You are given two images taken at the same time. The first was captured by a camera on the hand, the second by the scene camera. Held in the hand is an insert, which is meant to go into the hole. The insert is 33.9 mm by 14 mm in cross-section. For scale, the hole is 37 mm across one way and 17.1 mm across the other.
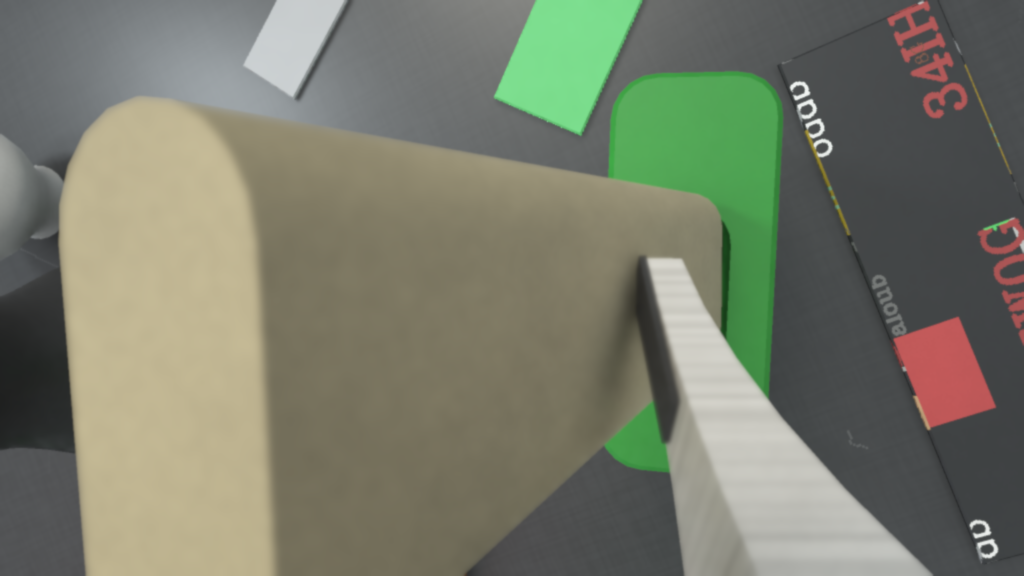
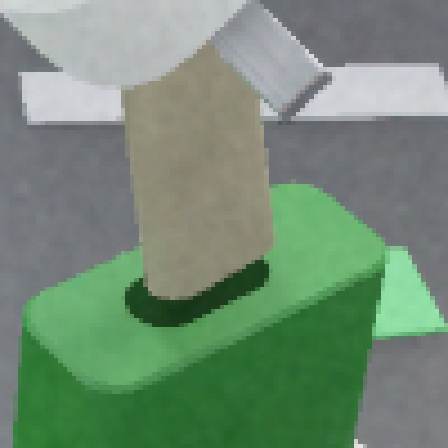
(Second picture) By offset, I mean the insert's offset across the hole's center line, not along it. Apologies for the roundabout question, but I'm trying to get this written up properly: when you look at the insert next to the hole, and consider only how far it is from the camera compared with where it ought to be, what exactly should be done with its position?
Move it closer to the camera
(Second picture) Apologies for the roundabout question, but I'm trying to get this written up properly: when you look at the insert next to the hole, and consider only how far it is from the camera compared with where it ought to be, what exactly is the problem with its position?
It's too far from the camera
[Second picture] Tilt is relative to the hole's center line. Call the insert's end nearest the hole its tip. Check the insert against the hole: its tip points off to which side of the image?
Right
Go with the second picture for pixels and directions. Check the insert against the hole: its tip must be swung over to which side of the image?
Left
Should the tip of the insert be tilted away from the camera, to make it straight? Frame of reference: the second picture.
Yes
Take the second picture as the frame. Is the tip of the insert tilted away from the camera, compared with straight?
No
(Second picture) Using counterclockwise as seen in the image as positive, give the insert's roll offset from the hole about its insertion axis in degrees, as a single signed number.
2
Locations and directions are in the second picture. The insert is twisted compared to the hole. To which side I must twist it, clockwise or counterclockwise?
Clockwise
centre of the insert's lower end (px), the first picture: (686, 275)
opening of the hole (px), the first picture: (687, 291)
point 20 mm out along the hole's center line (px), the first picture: (691, 297)
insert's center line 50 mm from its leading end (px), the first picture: (612, 300)
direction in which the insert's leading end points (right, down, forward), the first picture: [0.44, -0.09, 0.89]
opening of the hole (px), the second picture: (197, 284)
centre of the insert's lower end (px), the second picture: (211, 262)
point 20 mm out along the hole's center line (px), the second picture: (206, 216)
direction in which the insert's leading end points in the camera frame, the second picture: [0.15, 0.89, 0.43]
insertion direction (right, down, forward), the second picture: [-0.03, 0.82, 0.58]
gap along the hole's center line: 5 mm
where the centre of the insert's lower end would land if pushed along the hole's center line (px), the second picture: (209, 277)
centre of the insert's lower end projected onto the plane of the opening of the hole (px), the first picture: (685, 274)
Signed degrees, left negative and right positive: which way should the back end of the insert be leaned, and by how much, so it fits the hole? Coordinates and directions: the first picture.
+14°
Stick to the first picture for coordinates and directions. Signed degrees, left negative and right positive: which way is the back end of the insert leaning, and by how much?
-14°
